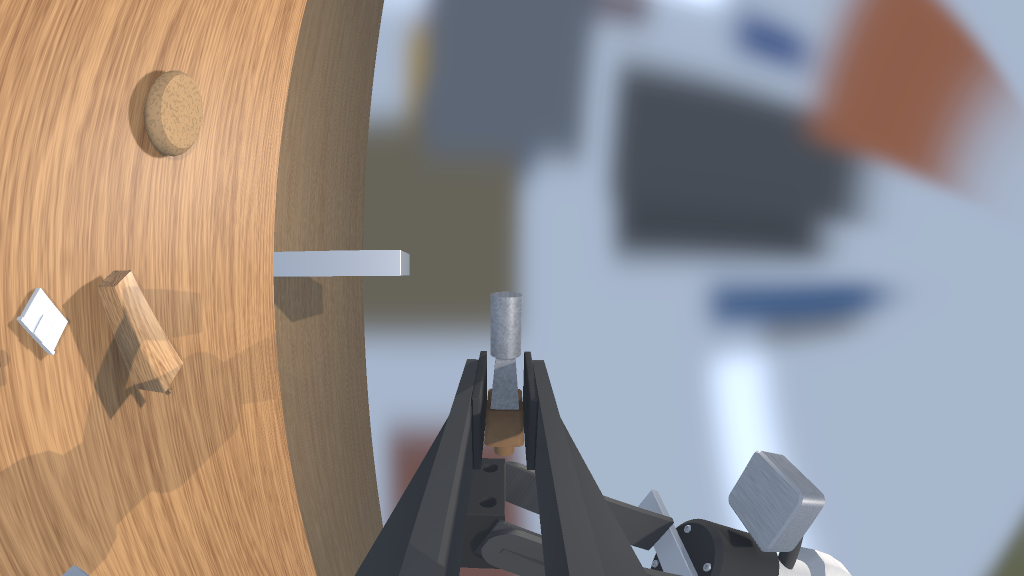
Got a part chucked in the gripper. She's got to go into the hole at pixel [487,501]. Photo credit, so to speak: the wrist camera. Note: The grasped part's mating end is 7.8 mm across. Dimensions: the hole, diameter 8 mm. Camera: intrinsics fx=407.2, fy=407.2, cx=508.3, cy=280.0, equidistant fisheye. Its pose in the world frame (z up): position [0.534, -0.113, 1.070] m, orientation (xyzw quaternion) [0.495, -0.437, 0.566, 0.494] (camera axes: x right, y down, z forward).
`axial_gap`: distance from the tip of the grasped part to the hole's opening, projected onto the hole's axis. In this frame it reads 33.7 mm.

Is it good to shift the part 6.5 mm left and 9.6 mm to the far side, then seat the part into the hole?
Yes. It's already straight, so go ahead.
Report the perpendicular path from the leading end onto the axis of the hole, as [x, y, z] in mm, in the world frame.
[2.9, -9.7, -5.5]
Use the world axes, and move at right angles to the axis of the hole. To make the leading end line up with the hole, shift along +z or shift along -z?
-z
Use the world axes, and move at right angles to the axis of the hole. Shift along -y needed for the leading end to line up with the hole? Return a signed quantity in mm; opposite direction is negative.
9.7
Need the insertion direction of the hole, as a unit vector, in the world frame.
[-0.96, -0.28, 0.00]
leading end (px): (504, 451)
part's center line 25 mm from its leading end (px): (505, 392)
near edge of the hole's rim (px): (487, 507)
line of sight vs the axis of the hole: 50°
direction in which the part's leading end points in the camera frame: [-0.02, 0.99, 0.15]
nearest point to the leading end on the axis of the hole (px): (487, 438)
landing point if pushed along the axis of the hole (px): (503, 516)
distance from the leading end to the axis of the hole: 11.5 mm
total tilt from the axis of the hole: 0°
